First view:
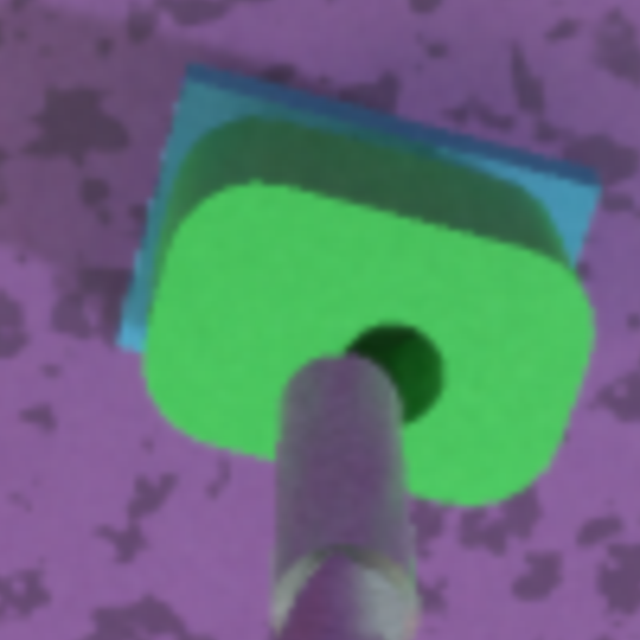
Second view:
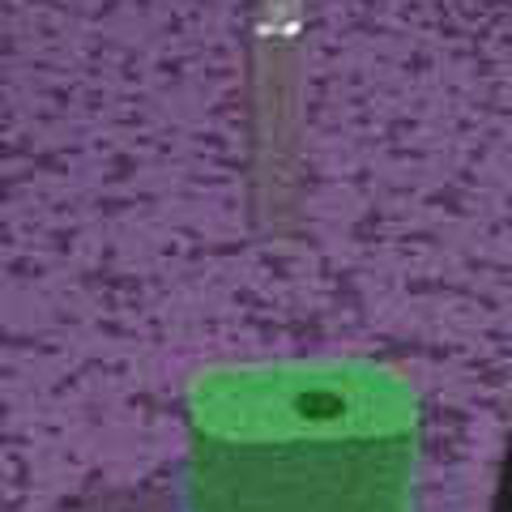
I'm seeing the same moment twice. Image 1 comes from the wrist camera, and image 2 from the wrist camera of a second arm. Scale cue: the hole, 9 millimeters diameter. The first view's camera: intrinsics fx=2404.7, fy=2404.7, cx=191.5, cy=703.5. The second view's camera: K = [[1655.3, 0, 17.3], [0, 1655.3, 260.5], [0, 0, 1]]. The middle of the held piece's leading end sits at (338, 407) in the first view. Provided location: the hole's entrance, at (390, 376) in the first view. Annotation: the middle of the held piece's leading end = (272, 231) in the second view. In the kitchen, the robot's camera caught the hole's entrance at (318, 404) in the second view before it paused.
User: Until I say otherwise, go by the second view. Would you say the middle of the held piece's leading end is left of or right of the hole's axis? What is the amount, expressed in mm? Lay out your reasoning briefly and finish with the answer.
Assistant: Leading end at (272, 231), hole at (318, 404)
Gap along the axis ≈ 28.1 mm
Pushed straight in, it lands at (267, 386)
Its miss has a component of 52.1 px left
Scale that way ≈ 6.34 px/mm
Offset = 52.1 / 6.34 = 8.2 mm
So: Left, 8.2 mm
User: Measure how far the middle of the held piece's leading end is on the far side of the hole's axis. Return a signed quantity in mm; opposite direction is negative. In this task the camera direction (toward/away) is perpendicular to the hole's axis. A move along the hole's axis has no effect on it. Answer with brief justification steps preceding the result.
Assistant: The second view: leading end at (272, 231), hole at (318, 404)
The first view: leading end at (338, 407), hole at (390, 376)
Let g be the gap along the axis, d the offset away from the second view's camera, and s the offset to the right in the second view
s ≈ -8.2 mm
In the second view it looks 26.0 mm out along the axis: 0.84 g + 0.54 d + 0.01 s = 26.0
In the first view it looks 1.5 mm out along the axis: 0.34 g - 0.76 d + 0.55 s = 1.5
Solving: g = 28.1 mm, d = 4.6 mm
So: 4.6
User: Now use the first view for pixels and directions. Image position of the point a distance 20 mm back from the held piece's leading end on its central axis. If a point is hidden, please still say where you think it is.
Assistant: (342, 519)
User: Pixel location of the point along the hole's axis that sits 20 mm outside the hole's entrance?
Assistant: (406, 467)
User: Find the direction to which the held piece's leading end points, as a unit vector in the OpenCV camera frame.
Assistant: [0.04, -0.46, 0.89]
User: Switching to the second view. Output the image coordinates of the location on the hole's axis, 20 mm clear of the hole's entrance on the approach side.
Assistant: (324, 294)
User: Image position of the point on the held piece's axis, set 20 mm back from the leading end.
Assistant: (273, 111)
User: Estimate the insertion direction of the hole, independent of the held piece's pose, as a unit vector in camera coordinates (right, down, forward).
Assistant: [0.04, 0.88, 0.47]
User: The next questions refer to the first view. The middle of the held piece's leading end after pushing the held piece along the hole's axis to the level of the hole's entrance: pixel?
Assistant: (324, 285)
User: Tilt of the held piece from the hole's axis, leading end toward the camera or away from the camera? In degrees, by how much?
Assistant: 0°
